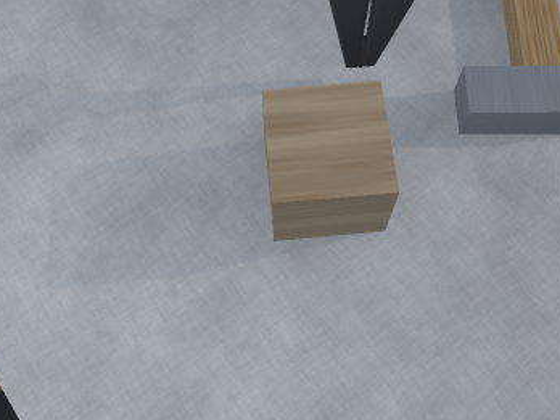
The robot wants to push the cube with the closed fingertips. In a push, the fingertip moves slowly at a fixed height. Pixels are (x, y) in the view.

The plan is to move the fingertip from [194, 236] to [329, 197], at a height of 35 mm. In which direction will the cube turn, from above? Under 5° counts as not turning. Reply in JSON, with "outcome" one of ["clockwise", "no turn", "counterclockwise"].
{"outcome": "counterclockwise"}
